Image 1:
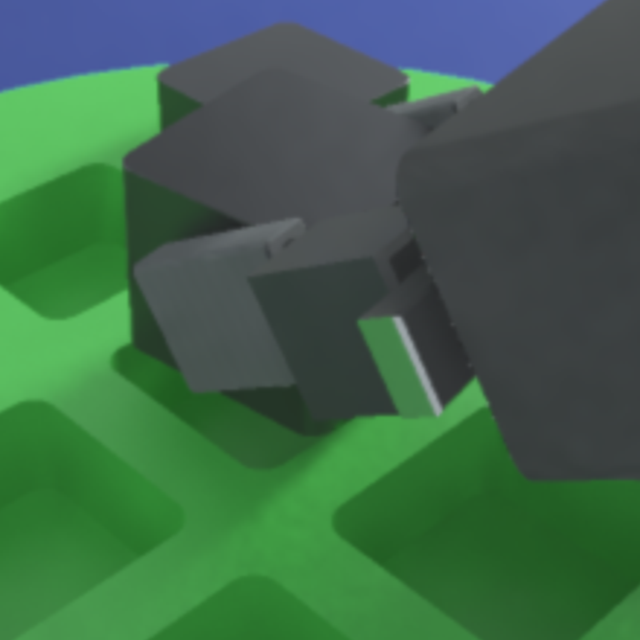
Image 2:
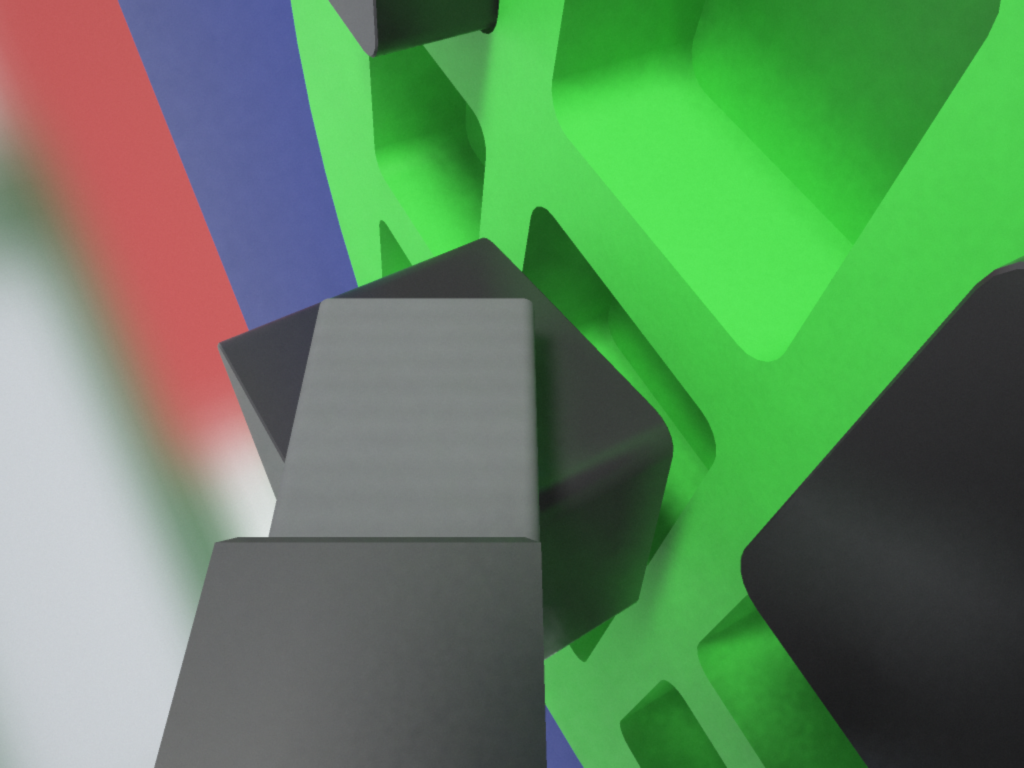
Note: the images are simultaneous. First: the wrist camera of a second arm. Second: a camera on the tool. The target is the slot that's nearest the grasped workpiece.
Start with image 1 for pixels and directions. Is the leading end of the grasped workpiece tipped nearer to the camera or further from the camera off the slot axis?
further

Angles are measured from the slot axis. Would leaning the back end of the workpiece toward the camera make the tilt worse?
Yes

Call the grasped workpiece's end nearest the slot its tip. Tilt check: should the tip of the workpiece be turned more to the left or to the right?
right

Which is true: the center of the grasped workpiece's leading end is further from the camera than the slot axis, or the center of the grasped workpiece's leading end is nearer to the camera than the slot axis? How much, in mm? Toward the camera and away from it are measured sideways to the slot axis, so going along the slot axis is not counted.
0.5 mm nearer

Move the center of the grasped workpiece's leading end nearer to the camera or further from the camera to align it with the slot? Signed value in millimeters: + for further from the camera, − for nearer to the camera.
0.5

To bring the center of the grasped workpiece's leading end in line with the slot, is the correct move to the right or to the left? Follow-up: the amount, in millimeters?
3.3 mm left

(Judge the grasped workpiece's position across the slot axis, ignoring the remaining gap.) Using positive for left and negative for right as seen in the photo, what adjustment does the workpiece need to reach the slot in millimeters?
+3.3 mm

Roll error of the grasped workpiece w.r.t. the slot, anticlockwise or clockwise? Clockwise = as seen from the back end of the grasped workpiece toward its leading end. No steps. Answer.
anticlockwise
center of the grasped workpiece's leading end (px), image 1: (289, 328)
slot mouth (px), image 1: (269, 360)
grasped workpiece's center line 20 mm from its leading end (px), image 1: (293, 224)
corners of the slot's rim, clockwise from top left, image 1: (98, 359), (275, 263), (439, 362), (261, 479)
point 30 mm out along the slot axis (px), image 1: (266, 202)
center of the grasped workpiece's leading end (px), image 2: (560, 425)
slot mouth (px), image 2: (591, 397)
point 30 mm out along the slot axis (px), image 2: (379, 492)
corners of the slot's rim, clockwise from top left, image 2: (534, 191), (726, 443), (641, 575), (506, 368)
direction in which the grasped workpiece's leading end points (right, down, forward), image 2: [0.84, -0.40, 0.35]
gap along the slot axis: 6.8 mm
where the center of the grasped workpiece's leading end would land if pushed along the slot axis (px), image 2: (605, 404)
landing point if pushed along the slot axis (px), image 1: (289, 362)

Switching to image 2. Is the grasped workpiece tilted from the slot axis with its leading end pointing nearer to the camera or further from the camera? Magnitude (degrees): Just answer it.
1° further
